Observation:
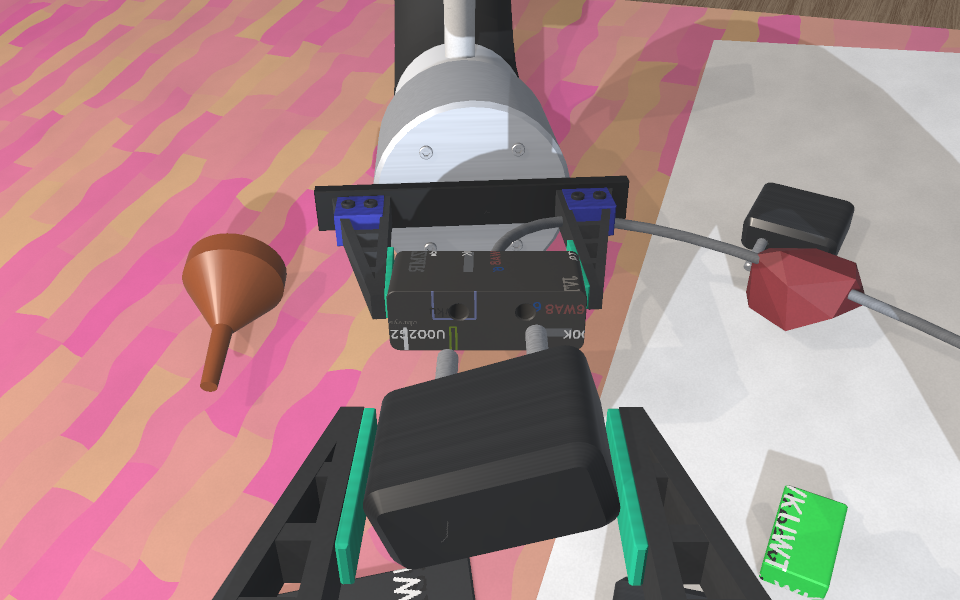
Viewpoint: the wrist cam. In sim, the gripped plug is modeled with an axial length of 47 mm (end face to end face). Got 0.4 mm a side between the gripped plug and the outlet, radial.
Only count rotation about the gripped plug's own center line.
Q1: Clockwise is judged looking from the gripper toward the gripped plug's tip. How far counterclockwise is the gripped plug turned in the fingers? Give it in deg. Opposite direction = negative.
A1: 18.5
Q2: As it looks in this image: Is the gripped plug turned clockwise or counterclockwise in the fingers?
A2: counterclockwise
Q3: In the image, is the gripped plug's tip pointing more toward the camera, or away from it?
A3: away
